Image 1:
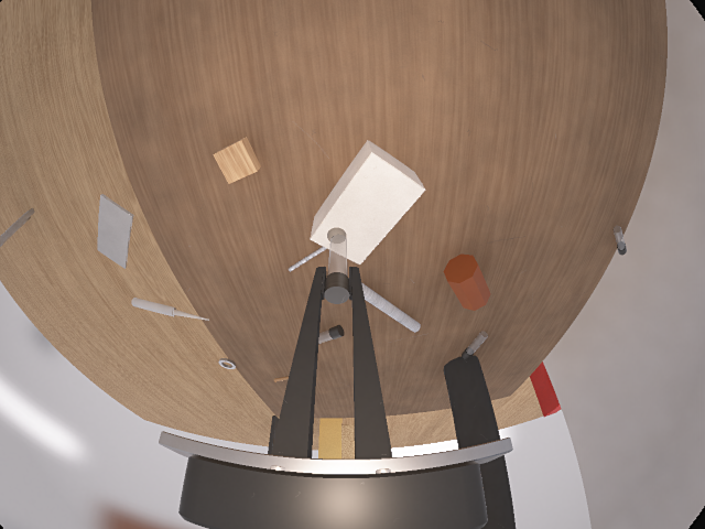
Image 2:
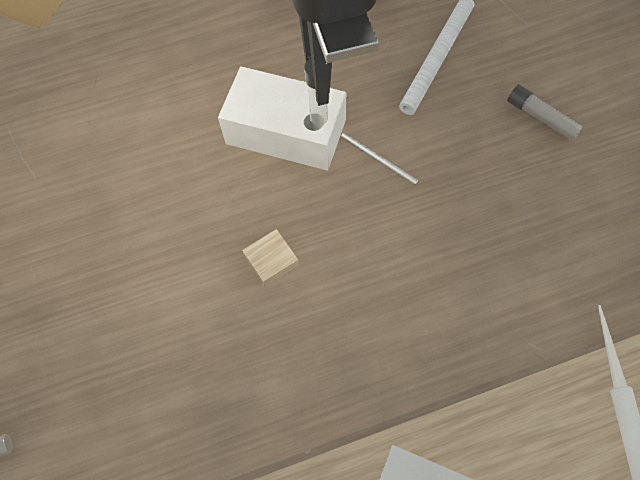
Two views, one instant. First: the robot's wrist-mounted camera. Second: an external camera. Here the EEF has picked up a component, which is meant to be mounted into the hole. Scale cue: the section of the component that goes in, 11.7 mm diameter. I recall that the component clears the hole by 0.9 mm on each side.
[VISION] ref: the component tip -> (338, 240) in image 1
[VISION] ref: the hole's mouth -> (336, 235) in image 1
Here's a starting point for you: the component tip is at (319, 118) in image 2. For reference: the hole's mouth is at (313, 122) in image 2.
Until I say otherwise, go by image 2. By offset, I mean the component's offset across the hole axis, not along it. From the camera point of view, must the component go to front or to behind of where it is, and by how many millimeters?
To front, 2.2 mm
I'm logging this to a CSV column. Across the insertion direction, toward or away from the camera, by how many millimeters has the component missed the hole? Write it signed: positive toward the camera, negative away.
-2.2
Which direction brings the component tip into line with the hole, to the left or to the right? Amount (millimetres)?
Left, 3.6 mm
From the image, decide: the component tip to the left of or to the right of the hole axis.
Right
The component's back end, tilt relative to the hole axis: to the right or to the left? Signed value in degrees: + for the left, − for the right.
0.0
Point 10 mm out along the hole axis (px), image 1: (336, 244)
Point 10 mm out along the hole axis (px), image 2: (313, 113)
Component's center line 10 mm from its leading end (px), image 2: (318, 109)
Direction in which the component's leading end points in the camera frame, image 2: [0.03, 0.40, 0.92]
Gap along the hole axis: 0.1 mm
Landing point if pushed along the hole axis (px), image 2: (319, 118)
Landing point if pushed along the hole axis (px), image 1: (338, 240)
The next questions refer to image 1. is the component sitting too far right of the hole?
yes
